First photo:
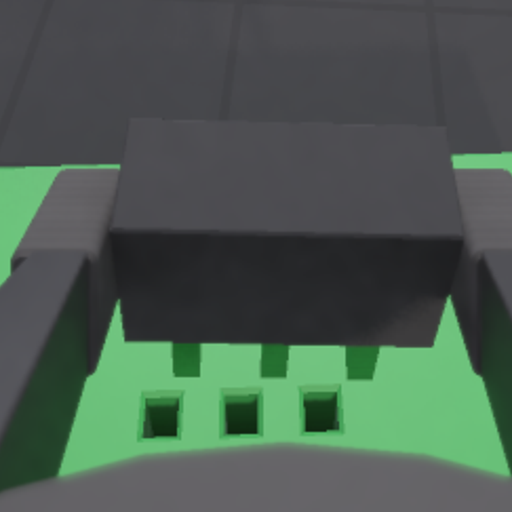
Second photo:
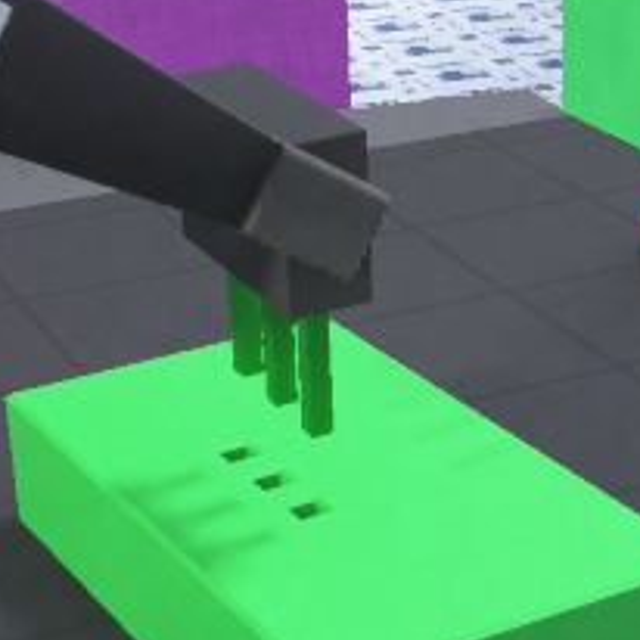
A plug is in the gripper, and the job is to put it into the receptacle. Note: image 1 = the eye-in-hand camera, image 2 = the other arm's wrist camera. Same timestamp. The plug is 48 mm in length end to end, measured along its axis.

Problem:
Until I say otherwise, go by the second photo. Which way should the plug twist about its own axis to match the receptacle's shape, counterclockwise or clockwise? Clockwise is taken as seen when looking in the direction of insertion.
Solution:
counterclockwise

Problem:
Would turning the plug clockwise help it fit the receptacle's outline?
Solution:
No.

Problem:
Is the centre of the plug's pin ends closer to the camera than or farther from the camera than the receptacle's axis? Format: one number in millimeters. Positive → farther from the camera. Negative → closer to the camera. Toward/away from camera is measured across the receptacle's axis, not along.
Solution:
-4

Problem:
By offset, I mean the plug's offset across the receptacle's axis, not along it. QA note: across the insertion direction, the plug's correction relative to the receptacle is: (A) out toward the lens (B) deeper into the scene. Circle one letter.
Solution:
B

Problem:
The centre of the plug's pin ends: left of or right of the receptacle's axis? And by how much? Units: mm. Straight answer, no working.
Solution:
right, 2 mm

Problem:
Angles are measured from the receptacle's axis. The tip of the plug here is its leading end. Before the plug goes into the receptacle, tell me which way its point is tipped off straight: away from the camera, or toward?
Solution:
Away

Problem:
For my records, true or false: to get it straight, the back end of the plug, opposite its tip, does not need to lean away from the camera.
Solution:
False
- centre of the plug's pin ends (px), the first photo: x=273, y=363
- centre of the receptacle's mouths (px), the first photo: x=241, y=412
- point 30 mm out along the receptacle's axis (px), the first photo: x=234, y=313
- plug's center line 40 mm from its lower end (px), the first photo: x=285, y=211
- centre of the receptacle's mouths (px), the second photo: x=272, y=478
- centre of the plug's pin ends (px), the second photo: x=282, y=400
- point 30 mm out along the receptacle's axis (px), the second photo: x=261, y=301
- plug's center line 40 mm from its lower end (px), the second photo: x=267, y=151
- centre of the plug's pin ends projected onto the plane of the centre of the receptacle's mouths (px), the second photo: x=287, y=489
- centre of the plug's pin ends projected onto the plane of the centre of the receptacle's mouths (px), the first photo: x=274, y=410
